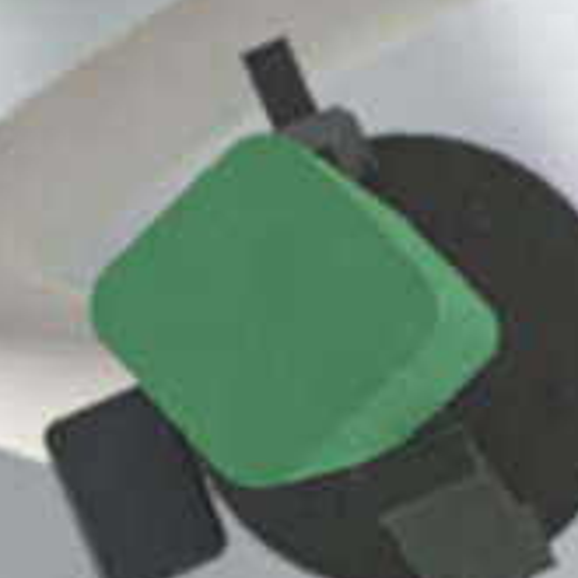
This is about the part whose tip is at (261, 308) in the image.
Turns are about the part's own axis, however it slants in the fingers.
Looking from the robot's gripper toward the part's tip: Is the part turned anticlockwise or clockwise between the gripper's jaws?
clockwise
